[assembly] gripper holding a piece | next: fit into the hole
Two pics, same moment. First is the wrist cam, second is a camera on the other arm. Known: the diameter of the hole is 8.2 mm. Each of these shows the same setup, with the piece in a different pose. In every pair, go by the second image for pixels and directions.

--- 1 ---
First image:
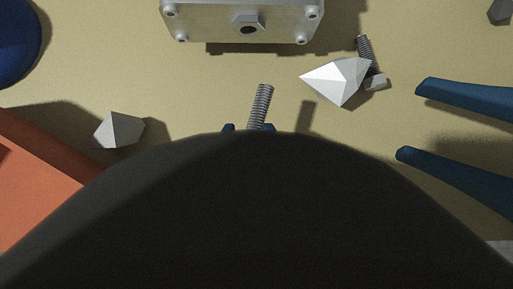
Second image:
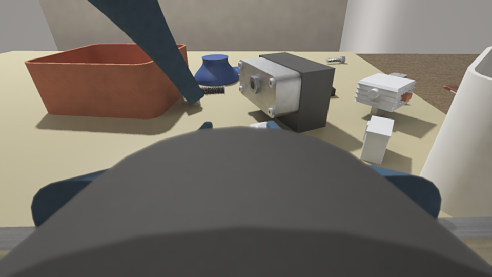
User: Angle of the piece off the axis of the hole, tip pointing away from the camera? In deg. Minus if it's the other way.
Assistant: -16
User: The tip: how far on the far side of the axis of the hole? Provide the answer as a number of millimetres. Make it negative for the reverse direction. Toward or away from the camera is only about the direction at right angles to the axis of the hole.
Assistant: -8.4
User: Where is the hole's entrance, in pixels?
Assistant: [252, 85]
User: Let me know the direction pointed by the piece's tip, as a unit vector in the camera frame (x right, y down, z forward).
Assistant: [0.99, -0.07, 0.09]
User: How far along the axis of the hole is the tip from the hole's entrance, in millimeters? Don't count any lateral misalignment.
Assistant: 28.8 mm

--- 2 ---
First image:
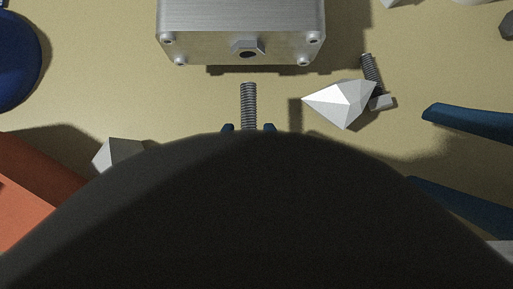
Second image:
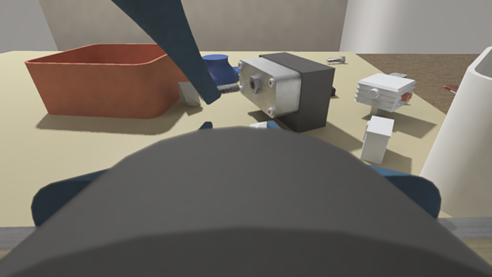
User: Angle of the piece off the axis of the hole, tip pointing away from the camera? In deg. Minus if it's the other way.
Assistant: 0
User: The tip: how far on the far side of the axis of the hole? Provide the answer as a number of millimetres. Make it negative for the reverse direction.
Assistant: 0.0
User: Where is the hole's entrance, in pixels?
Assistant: [252, 85]
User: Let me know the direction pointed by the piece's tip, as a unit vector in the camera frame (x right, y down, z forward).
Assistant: [0.92, -0.21, 0.34]
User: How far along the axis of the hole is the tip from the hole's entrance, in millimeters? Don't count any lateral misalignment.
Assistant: 14.2 mm
